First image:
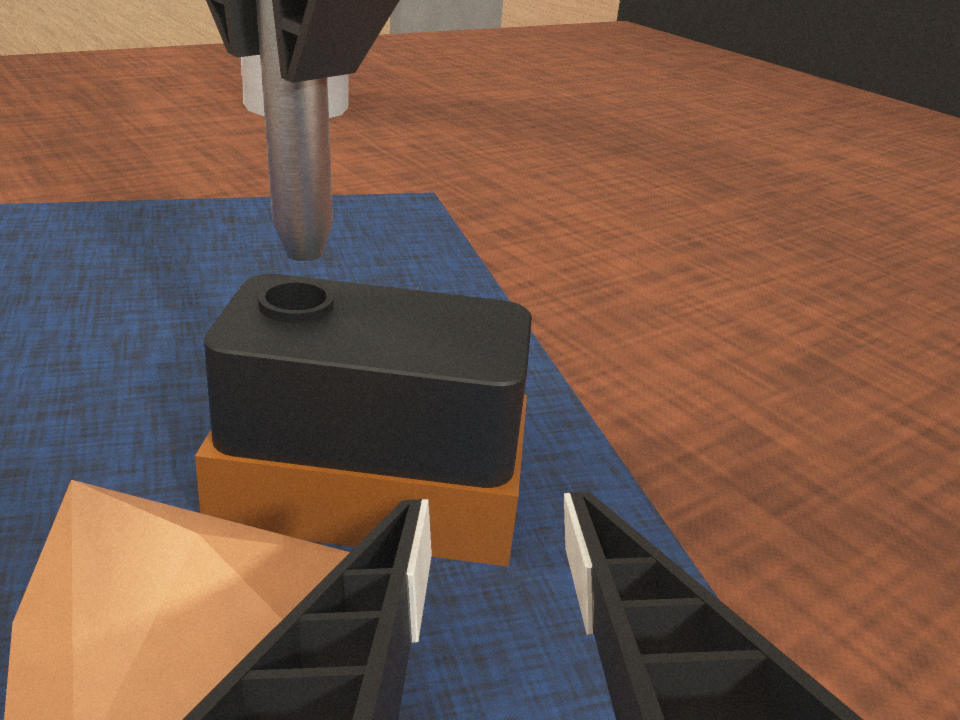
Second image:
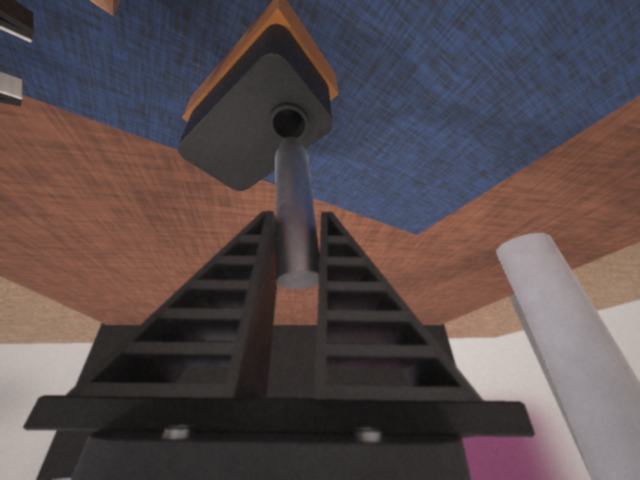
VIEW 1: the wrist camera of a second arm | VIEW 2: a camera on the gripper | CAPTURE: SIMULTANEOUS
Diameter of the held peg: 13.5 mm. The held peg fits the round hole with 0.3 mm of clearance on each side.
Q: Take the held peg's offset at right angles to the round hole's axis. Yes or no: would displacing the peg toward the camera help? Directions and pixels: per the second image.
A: Yes
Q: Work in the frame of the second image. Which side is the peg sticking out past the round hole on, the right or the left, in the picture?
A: right
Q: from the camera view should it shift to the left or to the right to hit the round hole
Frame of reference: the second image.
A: to the left
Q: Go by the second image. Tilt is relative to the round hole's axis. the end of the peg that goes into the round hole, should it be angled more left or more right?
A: right
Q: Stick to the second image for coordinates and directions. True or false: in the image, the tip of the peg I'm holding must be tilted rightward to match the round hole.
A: True
